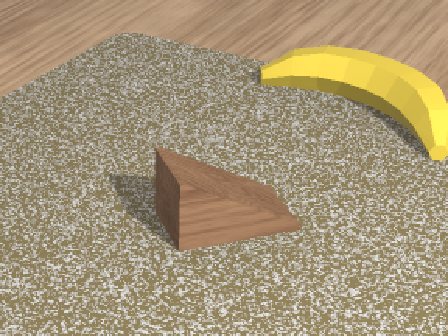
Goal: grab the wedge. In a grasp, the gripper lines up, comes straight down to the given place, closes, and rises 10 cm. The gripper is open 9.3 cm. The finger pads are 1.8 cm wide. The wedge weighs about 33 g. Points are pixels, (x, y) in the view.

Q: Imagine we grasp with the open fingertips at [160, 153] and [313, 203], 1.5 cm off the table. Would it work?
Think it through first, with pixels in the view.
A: Way in: clear.
The fingers overlap it by 0.8 cm from their tips.
They meet a corner or a slope.
That's too steep for friction to hold.
Answer: No
